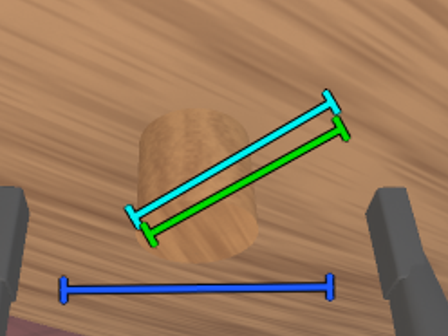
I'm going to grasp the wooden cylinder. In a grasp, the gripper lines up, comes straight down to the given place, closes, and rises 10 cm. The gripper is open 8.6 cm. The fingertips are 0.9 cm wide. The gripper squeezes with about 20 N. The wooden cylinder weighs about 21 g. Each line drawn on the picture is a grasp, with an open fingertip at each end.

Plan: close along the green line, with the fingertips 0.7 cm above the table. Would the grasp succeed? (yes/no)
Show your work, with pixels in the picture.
Open fingertips: (148, 234) and (341, 128)
Way in: clear.
The fingers overlap it by 2.7 cm from their tips.
They meet a corner or a slope.
That's too steep for friction to hold.
Answer: no
